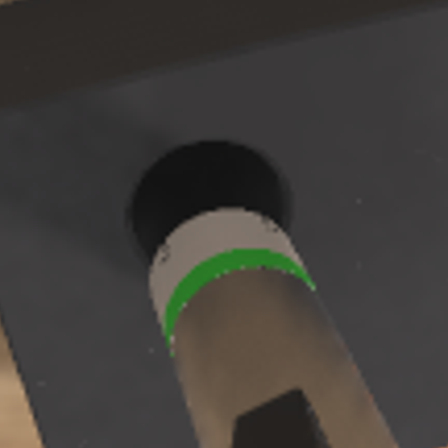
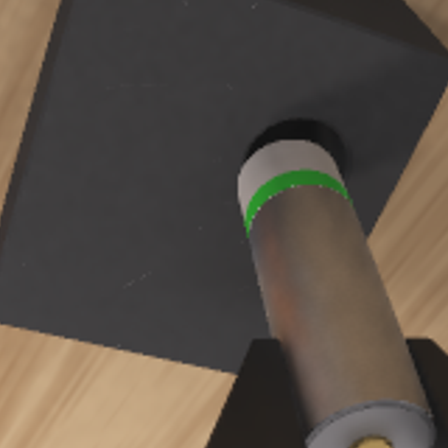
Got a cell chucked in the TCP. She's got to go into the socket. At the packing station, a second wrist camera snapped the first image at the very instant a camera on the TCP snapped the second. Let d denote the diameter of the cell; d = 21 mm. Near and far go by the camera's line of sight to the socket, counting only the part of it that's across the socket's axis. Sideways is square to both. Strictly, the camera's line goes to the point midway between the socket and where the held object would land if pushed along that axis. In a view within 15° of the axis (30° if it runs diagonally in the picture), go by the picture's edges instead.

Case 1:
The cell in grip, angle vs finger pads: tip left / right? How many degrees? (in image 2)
left, 1°

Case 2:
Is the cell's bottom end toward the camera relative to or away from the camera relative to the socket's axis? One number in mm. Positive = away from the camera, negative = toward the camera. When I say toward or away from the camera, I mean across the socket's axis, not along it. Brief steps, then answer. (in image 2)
Image 2: tip at x=287, y=182, socket at x=297, y=167
Image 1: tip at x=223, y=275, socket at x=209, y=214
Let g be the gap along the axis, d the offset away from image 2's camera, and s the offset to the right in image 2
s ≈ -3.0 mm
In image 2 it looks 2.2 mm out along the axis: 0.53 g + 0.85 d + 0.01 s = 2.2
In image 1 it looks 8.6 mm out along the axis: 0.5 g - 0.49 d - 0.71 s = 8.6
Solving: g = 9.6 mm, d = -3.4 mm
Answer: -3.4

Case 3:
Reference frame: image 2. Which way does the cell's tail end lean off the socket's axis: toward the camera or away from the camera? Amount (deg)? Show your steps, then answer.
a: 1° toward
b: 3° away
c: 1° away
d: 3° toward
Tip at x=287, y=182
50 mm back along its center line: x=341, y=354
If it were straight, that would be at x=341, y=344
The difference has a component of 10.1 px away from the camera
At about 4.51 px/mm, that's 10.1 / 4.51 = 2.2 mm
Its tail end leans asin(2.2 / 50) = 3° that way, so its tip points toward the camera
Answer: b
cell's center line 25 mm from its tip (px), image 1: x=265, y=373
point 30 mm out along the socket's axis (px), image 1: x=249, y=328
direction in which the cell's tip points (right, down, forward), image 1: [-0.04, -0.59, 0.81]
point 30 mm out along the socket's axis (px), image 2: x=327, y=247
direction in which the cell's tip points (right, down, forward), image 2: [-0.01, -0.67, 0.74]
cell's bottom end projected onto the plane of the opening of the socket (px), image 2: x=279, y=159
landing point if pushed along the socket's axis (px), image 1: x=211, y=241

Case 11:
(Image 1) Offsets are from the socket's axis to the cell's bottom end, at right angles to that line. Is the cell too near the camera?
No
